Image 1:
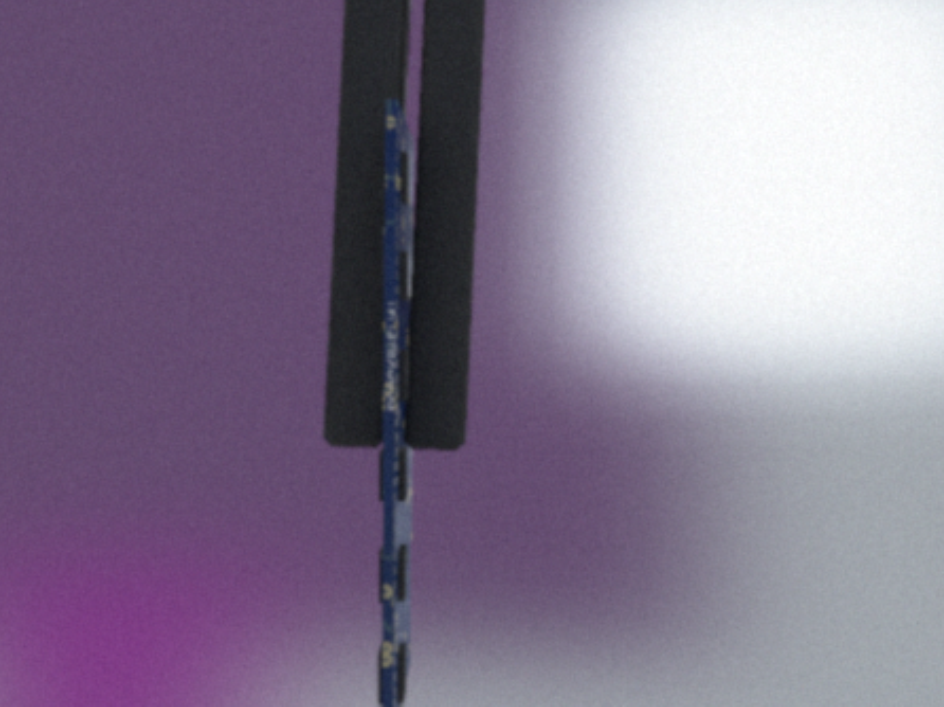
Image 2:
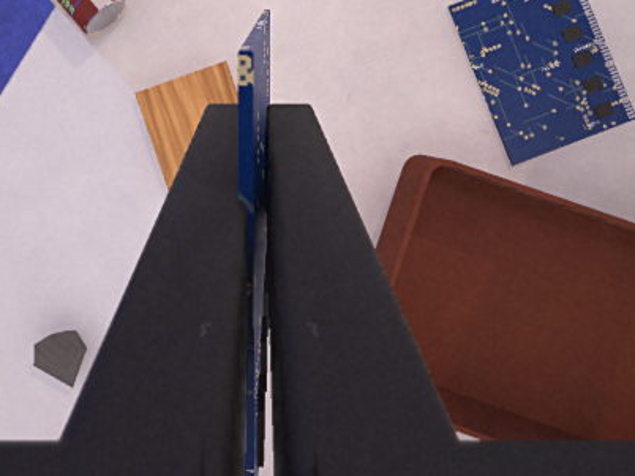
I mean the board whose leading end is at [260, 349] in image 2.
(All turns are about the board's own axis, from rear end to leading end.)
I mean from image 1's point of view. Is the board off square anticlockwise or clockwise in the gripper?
Anticlockwise
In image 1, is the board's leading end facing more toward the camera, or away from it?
Toward
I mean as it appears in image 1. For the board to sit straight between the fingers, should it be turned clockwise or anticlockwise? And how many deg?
Clockwise, 2°
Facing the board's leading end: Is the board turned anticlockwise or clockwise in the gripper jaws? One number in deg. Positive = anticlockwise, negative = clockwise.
+2
